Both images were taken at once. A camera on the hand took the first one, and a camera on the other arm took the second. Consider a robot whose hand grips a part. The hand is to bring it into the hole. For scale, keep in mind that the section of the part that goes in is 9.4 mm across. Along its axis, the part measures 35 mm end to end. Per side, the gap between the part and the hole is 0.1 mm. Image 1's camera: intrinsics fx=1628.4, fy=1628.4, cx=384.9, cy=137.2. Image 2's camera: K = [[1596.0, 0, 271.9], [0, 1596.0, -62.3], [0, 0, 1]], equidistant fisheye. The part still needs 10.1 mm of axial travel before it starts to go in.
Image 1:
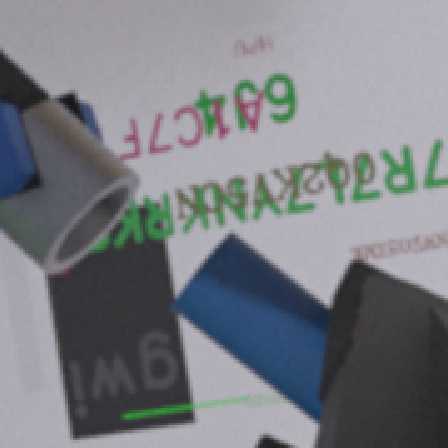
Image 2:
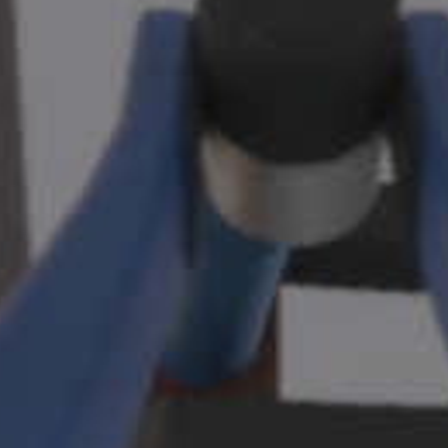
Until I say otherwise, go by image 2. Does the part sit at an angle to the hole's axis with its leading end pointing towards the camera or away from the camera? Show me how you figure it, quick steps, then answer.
Leading end at x=239, y=206
30 mm back along its center line: x=203, y=348
If it were straight, that would be at x=241, y=361
The difference has a component of 10.6 px away from the camera
At about 9.5 px/mm, that's 10.6 / 9.5 = 1.1 mm
Its rear end leans asin(1.1 / 30) = 2° that way, so its leading end points towards the camera
Answer: towards
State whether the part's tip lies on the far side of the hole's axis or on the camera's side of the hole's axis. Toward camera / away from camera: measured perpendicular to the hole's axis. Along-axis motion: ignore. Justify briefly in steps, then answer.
Image 2: leading end at x=239, y=206, hole at x=293, y=169
Image 1: leading end at x=201, y=269, hole at x=92, y=224
Let g be the gap along the axis, d the offset away from image 2's camera, and s the offset to the right in image 2
s ≈ -4.1 mm
In image 2 it looks 3.1 mm out along the axis: 0.51 g - 0.86 d - 0.03 s = 3.1
In image 1 it looks 10.5 mm out along the axis: 0.97 g - 0.09 d - 0.24 s = 10.5
Solving: g = 10.0 mm, d = 2.5 mm
Answer: far side
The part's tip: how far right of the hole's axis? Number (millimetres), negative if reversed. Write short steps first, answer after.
Leading end at x=239, y=206, hole at x=293, y=169
Gap along the axis ≈ 10.1 mm
Pushed straight in, it lands at x=238, y=138
Its miss has a component of 55.6 px left
Scale that way ≈ 13.7 px/mm
Offset = 55.6 / 13.7 = 4.1 mm
Answer: -4.1
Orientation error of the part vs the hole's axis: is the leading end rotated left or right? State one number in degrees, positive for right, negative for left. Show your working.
Leading end at x=239, y=206
30 mm back along its center line: x=203, y=348
If it were straight, that would be at x=241, y=361
The difference has a component of 38.9 px left
At about 10.53 px/mm, that's 38.9 / 10.53 = 3.7 mm
Its rear end leans asin(3.7 / 30) = 7° that way, so its leading end points right
Answer: +7
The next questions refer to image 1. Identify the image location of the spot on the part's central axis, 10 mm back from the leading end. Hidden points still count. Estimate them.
x=284, y=334
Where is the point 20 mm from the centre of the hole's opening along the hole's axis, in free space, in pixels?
x=246, y=366
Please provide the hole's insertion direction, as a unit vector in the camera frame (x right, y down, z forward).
[-0.74, -0.65, 0.16]
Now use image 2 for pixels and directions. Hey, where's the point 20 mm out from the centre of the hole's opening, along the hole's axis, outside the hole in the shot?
x=288, y=292
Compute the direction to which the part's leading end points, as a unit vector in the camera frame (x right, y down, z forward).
[0.13, -0.60, -0.79]
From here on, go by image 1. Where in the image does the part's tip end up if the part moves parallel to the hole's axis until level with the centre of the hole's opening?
x=126, y=200
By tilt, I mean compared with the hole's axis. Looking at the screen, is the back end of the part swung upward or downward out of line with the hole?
upward
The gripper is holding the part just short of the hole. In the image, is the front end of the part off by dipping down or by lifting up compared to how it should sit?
down
